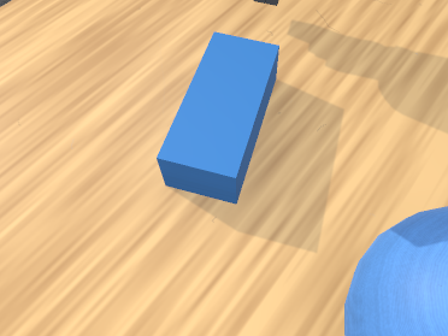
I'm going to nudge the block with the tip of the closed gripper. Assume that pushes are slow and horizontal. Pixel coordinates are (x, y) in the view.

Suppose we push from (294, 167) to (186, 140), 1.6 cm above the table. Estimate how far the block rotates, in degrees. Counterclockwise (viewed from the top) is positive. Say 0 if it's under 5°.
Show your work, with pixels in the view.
In the view, it goes mostly left.
The center of mass is at (224, 112).
The push's line passes below the center of mass.
Pushing left, below the center of mass, turns it clockwise.
Answer: -44
